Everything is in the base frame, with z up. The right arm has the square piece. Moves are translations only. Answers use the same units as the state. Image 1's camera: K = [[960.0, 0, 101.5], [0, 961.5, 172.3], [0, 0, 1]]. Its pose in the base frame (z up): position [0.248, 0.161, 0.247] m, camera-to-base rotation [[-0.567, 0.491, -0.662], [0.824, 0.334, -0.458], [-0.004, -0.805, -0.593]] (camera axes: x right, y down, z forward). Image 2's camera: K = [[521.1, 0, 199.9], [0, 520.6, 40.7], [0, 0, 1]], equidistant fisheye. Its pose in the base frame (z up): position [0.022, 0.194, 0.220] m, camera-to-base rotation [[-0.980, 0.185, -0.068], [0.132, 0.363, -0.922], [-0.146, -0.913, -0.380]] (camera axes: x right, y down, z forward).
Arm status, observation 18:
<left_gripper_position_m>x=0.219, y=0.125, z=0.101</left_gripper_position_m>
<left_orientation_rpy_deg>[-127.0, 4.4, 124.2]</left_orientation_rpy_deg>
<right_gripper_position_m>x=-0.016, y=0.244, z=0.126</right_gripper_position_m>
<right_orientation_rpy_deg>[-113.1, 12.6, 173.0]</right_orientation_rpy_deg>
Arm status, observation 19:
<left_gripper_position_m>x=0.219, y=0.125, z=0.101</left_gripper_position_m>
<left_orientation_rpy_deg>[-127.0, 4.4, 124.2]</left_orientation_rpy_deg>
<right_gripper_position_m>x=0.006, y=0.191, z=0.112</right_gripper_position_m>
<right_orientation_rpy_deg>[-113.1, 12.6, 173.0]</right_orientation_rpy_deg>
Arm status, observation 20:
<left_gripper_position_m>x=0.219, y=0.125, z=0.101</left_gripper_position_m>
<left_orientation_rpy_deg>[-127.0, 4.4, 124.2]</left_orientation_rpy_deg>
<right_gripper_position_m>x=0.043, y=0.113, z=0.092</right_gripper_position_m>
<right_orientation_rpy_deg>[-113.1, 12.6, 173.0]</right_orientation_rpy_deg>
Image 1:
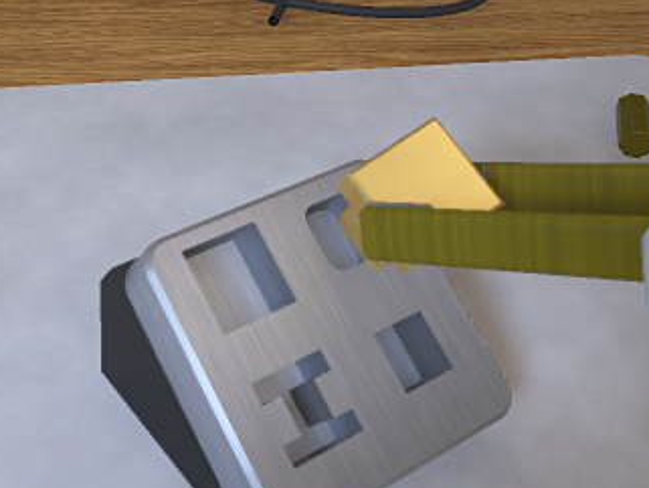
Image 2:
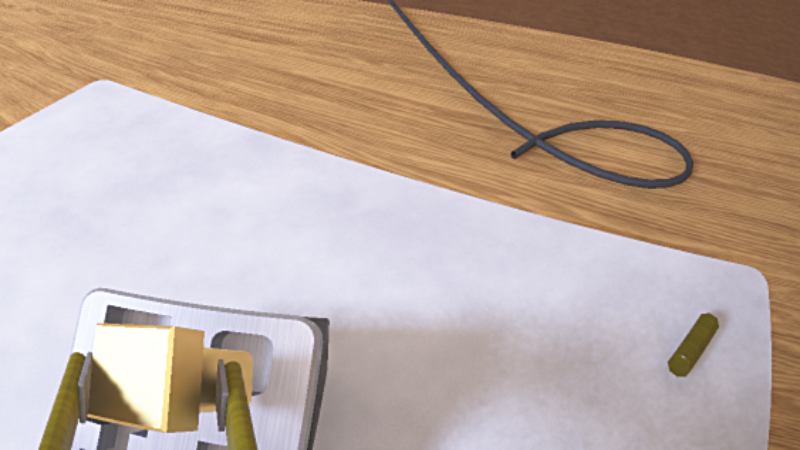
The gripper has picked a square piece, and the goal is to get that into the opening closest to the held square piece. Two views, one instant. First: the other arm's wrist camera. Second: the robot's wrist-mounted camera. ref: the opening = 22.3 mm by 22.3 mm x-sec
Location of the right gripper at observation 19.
x=0.006, y=0.191, z=0.112
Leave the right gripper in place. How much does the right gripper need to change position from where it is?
x=0.000, y=0.000, z=0.000
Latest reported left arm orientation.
[-127.0, 4.4, 124.2]
